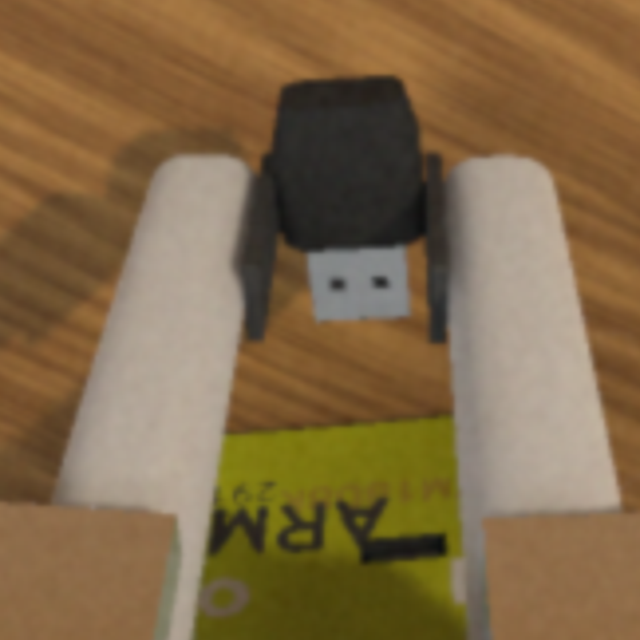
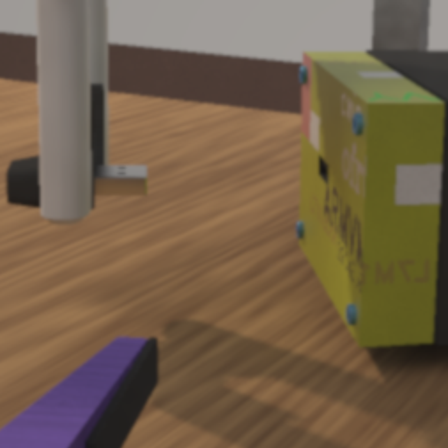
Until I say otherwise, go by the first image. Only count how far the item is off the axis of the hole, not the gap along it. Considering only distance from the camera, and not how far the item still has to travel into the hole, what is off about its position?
It is too far from the camera
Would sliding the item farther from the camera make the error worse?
Yes
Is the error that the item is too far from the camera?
Yes
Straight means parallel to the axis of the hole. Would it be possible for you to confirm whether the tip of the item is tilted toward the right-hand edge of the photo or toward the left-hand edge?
It is tilted toward the left-hand edge.
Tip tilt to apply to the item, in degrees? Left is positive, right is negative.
-3°
